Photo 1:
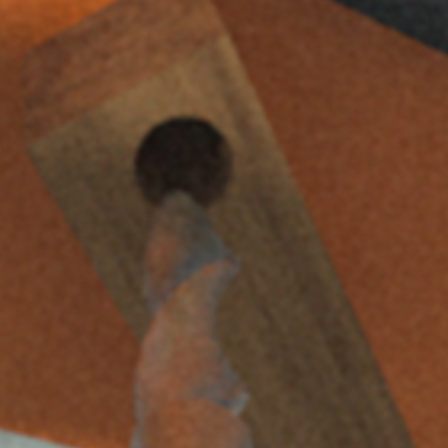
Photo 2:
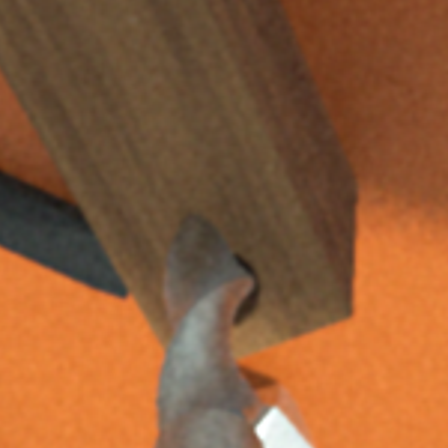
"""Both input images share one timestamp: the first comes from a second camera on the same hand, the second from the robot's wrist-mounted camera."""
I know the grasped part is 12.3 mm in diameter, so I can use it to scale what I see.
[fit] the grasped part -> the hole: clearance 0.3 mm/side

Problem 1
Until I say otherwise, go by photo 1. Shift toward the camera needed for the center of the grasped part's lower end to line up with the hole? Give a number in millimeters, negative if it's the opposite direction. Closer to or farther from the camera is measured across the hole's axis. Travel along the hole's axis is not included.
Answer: +7.4

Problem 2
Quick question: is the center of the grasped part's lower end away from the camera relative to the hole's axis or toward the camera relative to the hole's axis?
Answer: away

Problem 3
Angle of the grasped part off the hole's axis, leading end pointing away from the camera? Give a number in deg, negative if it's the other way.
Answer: -1

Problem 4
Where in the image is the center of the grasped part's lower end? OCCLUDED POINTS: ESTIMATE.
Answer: (191, 229)

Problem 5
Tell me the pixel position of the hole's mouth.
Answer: (184, 167)

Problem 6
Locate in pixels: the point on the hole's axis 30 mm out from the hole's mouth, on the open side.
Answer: (212, 259)

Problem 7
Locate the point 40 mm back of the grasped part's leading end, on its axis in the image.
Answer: (191, 389)

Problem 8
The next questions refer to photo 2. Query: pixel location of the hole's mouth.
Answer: (215, 290)

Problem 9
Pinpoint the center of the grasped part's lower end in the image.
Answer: (209, 249)

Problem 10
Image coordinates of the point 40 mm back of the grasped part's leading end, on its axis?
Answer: (209, 399)

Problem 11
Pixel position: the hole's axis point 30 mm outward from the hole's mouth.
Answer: (191, 407)

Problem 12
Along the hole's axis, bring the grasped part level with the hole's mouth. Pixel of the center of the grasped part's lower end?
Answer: (210, 242)

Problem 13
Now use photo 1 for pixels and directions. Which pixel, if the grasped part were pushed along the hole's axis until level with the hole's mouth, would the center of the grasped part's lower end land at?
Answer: (190, 223)

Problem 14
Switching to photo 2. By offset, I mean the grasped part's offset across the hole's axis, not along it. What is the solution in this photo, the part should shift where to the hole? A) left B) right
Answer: B

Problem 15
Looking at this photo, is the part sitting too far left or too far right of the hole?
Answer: It's sitting too far left.

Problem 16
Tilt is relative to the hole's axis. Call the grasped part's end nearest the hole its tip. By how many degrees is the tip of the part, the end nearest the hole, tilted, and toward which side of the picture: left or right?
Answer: 6° to the left

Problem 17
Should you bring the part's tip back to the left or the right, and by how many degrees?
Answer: The right, 6°
